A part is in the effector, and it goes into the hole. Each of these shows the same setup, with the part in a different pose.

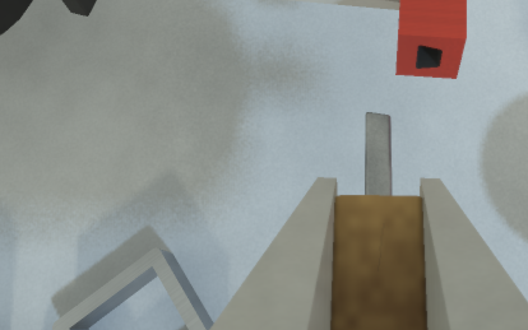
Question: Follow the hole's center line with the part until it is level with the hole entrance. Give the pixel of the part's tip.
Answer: (383, 45)

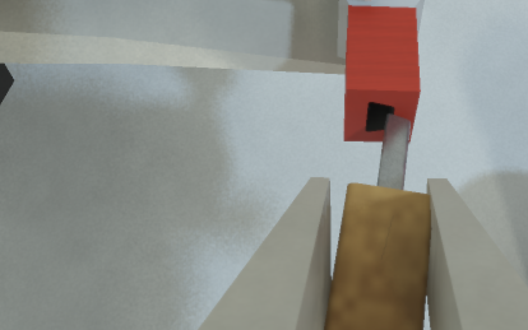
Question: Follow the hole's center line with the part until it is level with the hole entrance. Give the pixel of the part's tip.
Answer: (396, 126)

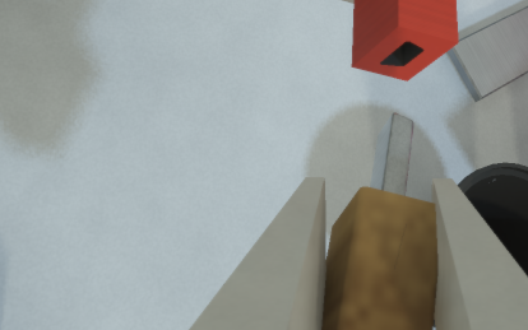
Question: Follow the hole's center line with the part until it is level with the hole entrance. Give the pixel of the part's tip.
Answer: (396, 59)

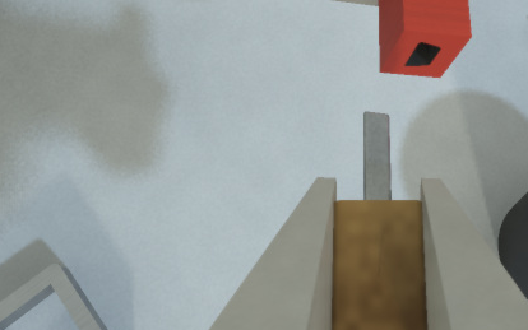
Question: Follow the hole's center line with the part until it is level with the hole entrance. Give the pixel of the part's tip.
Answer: (375, 54)

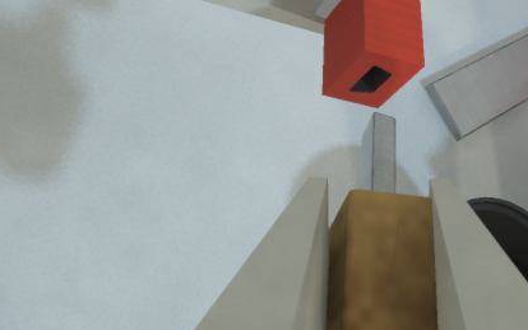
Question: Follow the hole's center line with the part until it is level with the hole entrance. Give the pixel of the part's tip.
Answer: (378, 75)
